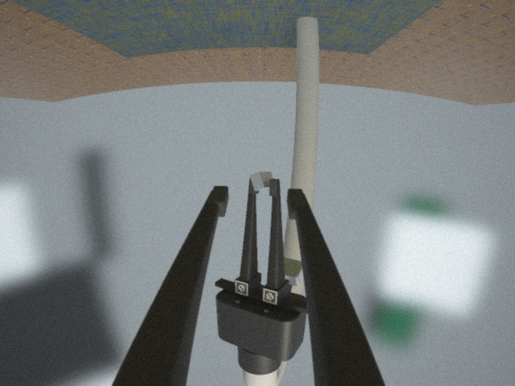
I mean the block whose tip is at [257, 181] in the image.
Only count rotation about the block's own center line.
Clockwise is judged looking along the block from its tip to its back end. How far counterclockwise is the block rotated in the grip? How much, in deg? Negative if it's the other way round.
22.8
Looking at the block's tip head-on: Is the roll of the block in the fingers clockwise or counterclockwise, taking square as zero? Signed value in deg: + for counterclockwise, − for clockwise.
22.8
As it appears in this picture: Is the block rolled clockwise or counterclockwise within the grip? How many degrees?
22.8° counterclockwise
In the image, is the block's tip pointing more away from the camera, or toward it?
Toward
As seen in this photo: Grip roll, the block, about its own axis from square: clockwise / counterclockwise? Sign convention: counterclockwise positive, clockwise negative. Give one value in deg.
22.8
